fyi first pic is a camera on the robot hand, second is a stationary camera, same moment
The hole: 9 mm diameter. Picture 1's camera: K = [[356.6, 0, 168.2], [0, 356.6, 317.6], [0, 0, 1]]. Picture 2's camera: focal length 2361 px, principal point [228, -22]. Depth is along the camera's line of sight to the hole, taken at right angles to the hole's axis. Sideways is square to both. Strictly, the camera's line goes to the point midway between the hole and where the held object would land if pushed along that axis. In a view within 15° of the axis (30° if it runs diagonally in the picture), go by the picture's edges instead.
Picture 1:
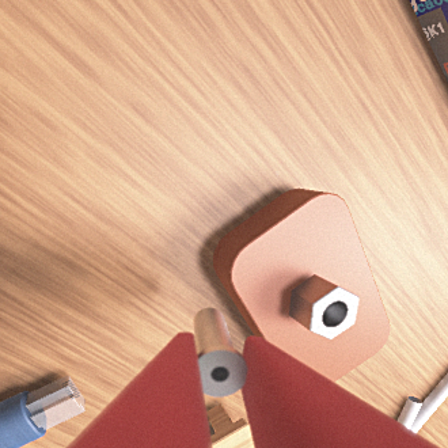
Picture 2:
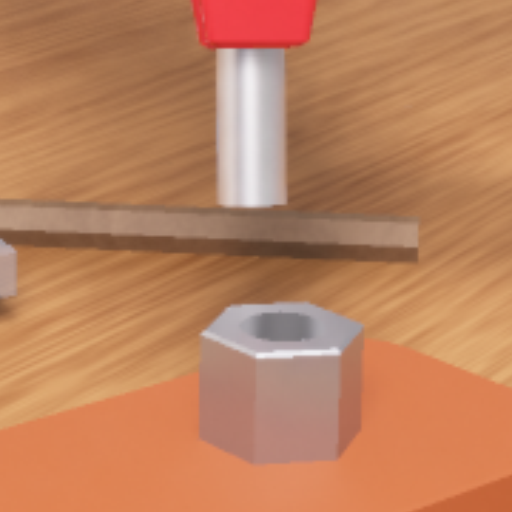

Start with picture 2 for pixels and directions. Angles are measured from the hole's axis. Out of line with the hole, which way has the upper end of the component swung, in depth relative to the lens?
Away from the lens

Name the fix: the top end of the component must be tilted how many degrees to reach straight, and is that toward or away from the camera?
14 degrees toward the camera

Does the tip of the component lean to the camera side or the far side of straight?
It leans to the camera side, by 14°.

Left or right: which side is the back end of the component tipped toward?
Left

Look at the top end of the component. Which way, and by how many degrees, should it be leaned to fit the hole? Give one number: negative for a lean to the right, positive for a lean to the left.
-2°

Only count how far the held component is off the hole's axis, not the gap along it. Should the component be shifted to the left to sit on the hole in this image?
No

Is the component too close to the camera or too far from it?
Too far

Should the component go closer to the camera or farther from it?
Closer
